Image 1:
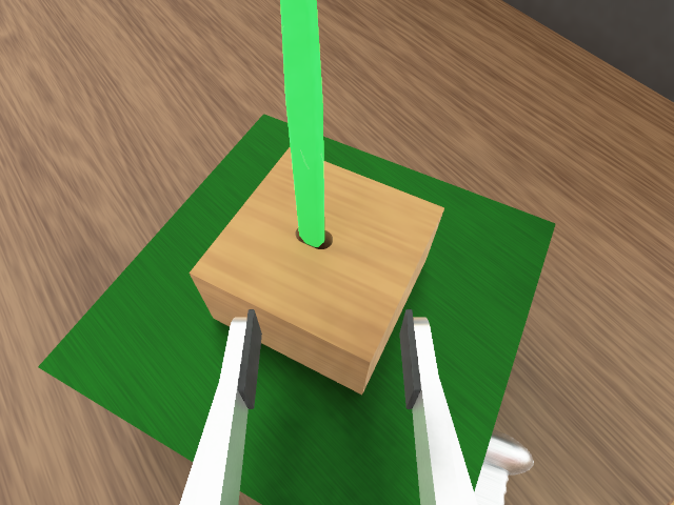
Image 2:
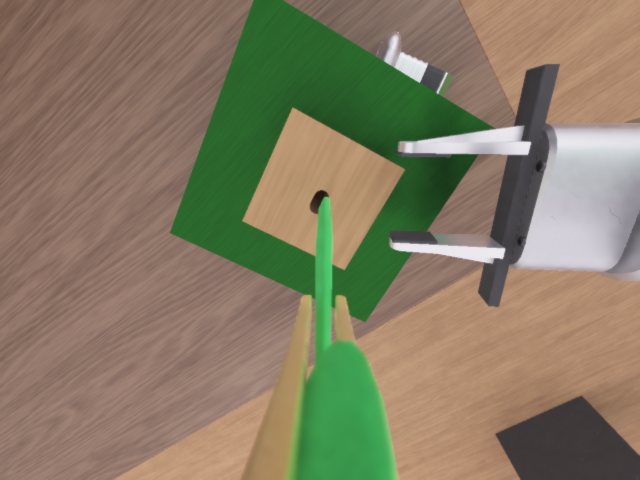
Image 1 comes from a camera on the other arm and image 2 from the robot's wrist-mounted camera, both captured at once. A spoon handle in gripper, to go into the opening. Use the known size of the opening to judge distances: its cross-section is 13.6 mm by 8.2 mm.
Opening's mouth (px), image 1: (314, 236)
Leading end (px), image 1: (312, 242)
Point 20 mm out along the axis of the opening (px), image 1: (312, 199)
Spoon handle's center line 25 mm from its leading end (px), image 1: (309, 196)
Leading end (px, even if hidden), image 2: (324, 203)
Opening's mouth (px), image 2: (319, 202)
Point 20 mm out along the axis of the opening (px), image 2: (318, 211)
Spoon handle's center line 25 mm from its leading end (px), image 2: (324, 215)
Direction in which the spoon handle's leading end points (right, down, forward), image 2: [0.02, -0.35, 0.94]
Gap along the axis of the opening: 0.2 mm
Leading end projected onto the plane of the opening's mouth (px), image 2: (324, 203)
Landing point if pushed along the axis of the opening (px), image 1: (312, 243)
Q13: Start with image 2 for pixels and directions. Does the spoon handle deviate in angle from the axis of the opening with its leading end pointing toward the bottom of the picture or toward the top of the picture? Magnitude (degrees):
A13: 0°
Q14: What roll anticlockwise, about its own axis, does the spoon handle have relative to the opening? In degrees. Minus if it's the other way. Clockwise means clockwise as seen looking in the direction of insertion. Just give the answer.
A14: 3
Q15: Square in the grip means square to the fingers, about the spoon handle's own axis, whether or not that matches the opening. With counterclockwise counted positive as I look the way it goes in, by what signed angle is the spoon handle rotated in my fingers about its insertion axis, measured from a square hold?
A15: -24°
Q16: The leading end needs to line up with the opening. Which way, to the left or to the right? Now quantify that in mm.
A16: 2.8 mm left
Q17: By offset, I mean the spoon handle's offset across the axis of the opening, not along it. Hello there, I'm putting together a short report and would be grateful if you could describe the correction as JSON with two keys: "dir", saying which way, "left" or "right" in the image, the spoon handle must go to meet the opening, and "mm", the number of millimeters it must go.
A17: {"dir": "left", "mm": 2.8}
